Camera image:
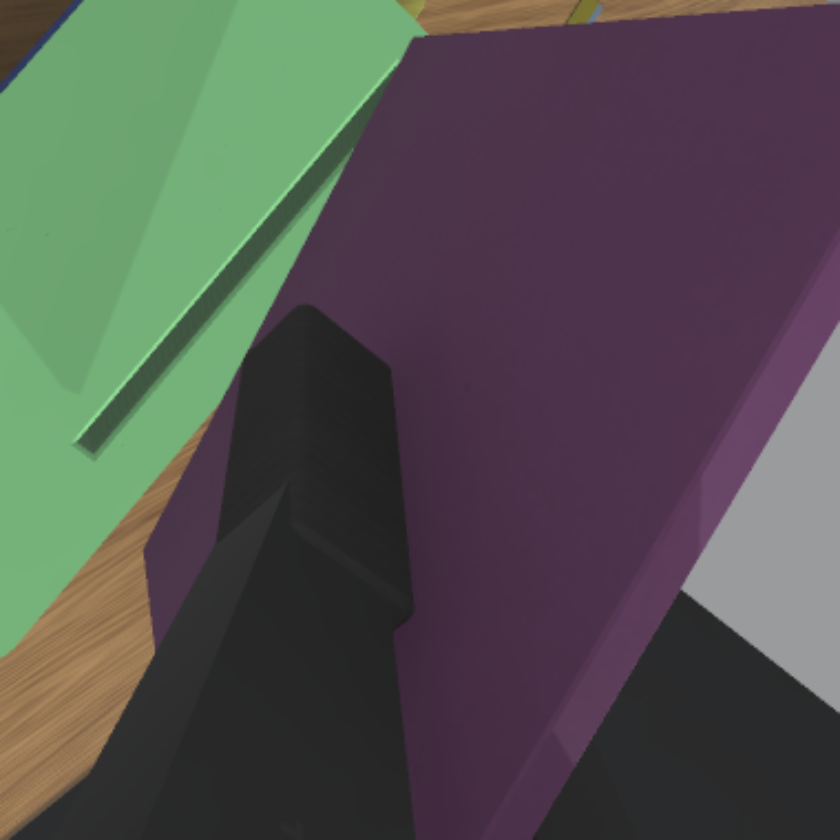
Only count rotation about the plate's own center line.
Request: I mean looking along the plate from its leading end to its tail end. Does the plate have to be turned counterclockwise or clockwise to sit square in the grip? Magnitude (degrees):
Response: Counterclockwise, 11.9 degrees
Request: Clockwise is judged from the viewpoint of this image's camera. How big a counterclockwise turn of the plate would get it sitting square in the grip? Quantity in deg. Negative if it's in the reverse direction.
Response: -11.9
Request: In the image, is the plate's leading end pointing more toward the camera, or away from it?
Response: Away
